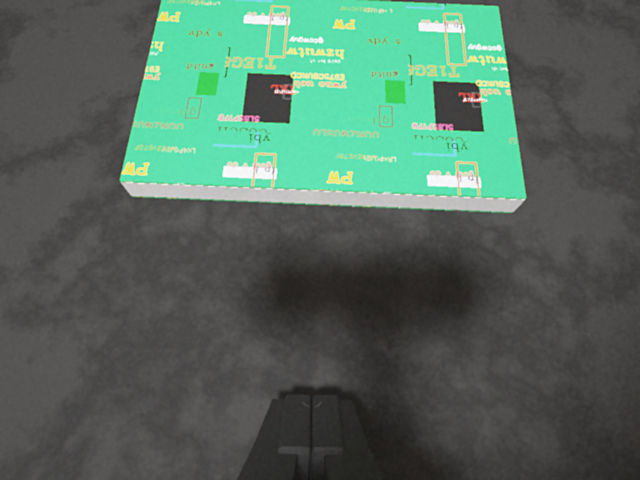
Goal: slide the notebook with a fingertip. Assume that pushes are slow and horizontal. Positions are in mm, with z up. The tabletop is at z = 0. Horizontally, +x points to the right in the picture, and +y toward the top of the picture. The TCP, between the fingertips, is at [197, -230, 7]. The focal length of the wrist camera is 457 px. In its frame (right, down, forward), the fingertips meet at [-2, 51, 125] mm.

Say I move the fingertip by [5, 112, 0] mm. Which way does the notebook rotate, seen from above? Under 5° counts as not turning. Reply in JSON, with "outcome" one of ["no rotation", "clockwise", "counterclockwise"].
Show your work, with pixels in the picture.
The push goes from [311, 425] to [328, 95].
In the picture, it goes mostly up.
The center of mass is at [326, 95].
The push's line passes through the center of mass.
Pushing up, through the center of mass, slides it with almost no turn.
Answer: {"outcome": "no rotation"}

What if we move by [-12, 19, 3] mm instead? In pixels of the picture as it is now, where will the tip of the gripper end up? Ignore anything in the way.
[270, 354]

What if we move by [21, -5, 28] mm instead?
[409, 451]

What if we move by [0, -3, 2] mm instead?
[311, 436]
